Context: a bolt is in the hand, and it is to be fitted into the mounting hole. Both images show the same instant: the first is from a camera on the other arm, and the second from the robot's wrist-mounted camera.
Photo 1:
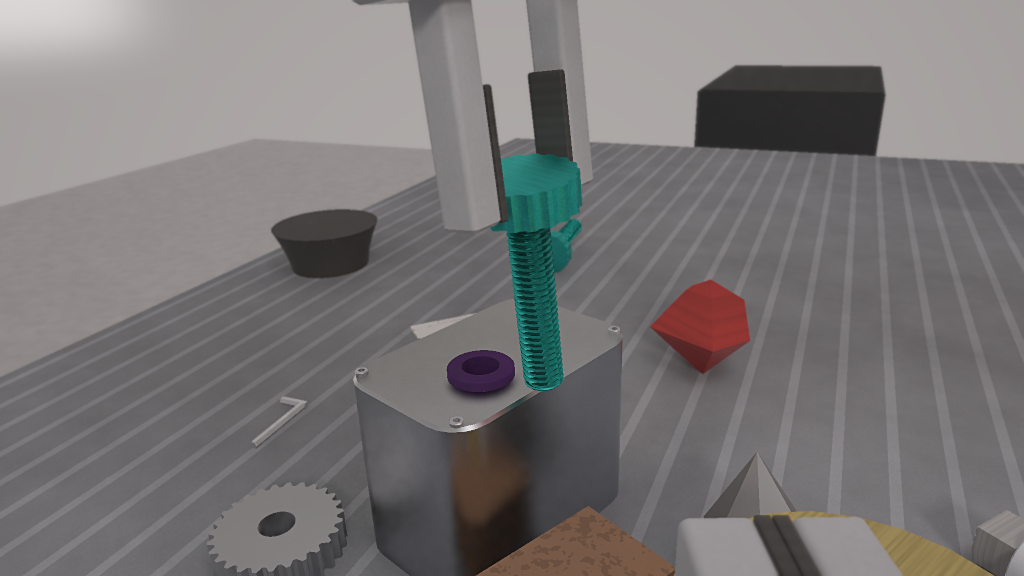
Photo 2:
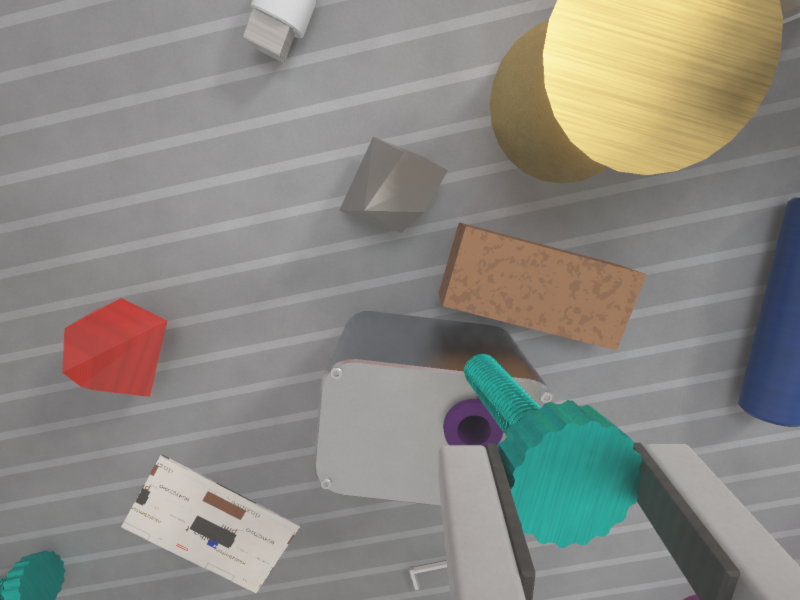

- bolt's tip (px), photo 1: [543, 379]
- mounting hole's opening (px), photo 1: [480, 365]
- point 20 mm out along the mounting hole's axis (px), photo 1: [477, 307]
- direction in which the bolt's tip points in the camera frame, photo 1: [0.11, 0.86, 0.49]
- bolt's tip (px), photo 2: [480, 369]
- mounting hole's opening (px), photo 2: [473, 430]
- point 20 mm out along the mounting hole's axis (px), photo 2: [483, 463]
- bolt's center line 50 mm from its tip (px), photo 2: [545, 448]
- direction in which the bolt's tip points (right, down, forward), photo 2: [-0.13, -0.22, 0.97]
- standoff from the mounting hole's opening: 2.9 mm
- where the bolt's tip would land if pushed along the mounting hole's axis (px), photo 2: [478, 366]
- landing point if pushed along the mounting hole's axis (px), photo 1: [544, 388]
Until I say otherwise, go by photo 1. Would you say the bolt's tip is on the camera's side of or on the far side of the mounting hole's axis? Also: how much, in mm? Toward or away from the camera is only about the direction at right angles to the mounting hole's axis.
camera's side, 15.6 mm
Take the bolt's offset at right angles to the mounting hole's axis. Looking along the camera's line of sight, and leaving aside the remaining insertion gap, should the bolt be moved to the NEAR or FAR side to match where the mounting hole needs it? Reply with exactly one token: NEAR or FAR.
FAR
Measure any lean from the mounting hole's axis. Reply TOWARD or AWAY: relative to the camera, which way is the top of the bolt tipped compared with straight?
TOWARD
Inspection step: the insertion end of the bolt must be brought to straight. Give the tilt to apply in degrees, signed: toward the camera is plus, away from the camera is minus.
7.1°
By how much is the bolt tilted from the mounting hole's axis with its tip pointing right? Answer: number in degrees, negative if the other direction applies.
4.2
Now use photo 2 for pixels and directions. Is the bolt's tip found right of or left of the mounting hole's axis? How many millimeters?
right, 9.0 mm
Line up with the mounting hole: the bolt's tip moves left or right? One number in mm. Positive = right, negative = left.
-9.0
